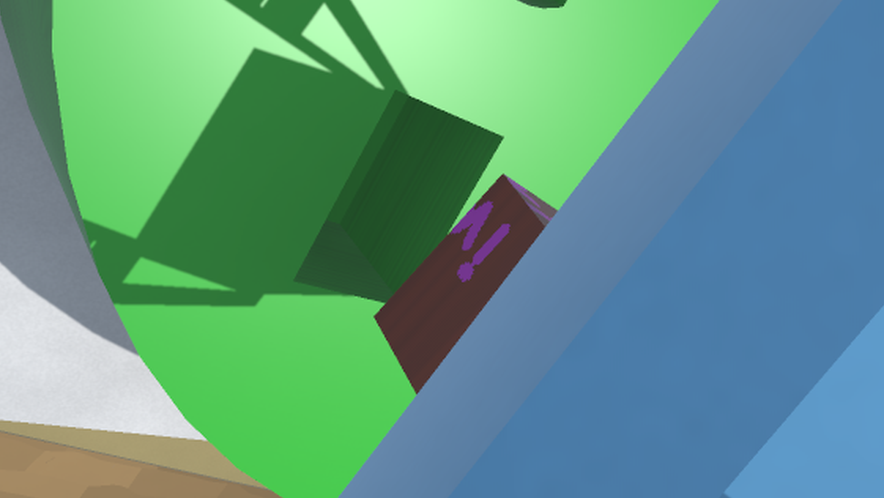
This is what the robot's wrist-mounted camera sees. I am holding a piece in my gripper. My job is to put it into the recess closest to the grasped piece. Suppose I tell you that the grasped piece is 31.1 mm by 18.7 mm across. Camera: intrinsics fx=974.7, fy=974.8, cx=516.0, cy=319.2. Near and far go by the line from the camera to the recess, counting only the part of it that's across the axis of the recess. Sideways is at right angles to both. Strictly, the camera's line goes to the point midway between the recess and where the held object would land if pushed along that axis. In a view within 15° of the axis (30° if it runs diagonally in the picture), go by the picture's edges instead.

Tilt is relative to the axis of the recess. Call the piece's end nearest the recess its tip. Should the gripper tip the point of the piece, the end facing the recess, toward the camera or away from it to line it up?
Away from it
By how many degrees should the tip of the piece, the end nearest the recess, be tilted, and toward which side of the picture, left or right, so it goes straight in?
5.7° to the left
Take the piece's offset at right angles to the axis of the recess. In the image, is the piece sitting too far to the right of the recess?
Yes
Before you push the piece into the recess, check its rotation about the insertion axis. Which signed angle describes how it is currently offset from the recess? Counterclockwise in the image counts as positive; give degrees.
-9.6°
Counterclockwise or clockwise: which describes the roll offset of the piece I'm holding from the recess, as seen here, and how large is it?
Clockwise, 9.6°.
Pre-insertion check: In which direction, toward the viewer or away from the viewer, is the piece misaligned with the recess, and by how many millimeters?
Away from the viewer, 6 mm
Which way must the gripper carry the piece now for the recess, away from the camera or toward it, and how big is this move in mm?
Toward the camera, 6 mm.
